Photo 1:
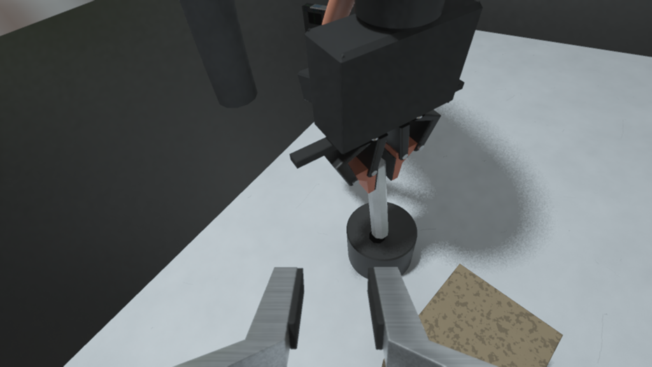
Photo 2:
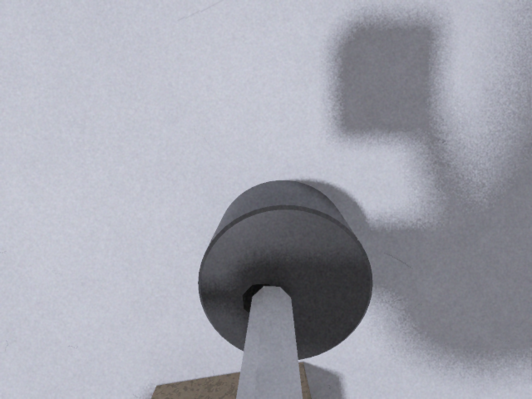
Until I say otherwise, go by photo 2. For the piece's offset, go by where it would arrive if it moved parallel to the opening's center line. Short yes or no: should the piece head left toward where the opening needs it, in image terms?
Yes

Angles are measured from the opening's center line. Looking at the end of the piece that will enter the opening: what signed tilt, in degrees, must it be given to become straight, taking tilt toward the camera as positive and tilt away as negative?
7°

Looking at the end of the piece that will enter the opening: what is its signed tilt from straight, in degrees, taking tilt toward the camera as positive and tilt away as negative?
-7°
